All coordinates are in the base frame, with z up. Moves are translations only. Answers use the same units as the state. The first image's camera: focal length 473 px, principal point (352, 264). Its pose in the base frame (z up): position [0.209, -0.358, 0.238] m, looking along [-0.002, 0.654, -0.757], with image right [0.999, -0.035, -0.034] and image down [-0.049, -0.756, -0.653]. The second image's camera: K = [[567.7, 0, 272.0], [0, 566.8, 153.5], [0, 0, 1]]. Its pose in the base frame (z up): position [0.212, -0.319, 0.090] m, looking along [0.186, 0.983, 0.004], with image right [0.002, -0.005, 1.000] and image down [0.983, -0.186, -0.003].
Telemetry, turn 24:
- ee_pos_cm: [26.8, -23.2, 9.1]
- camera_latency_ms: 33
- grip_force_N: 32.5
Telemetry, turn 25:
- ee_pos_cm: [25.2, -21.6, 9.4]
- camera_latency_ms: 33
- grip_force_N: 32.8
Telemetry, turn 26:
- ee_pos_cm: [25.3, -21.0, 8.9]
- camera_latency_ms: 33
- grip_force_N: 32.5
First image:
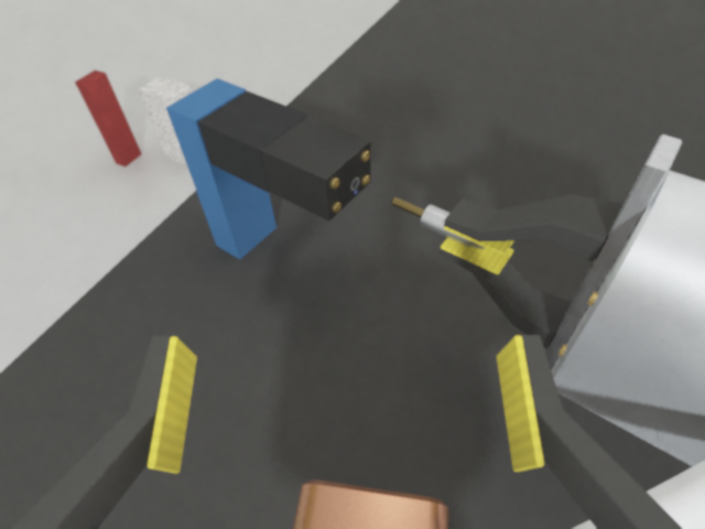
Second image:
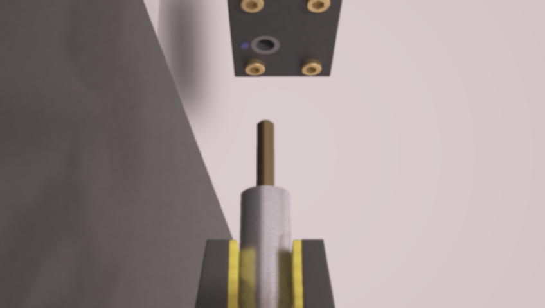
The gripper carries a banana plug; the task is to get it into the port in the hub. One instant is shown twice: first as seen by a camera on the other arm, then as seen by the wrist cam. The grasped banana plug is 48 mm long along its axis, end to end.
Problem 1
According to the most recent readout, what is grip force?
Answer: 32.5 N

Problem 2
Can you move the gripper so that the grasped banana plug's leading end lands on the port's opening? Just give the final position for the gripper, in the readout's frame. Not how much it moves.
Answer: [23.6, -19.6, 8.9]
